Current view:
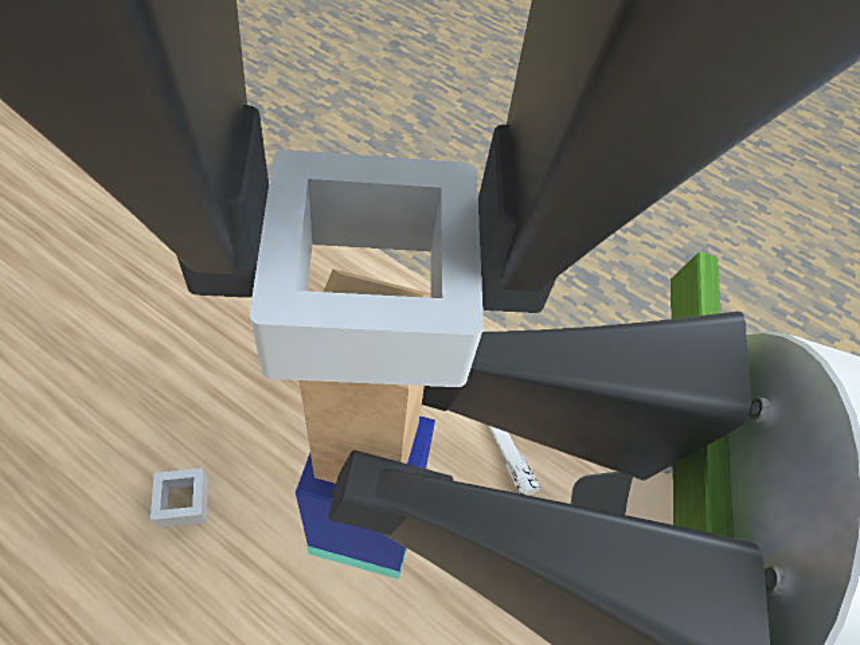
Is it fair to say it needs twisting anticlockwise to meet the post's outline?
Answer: No

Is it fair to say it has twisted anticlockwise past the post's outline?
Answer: Yes

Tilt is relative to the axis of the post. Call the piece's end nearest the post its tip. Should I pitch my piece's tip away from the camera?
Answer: No.
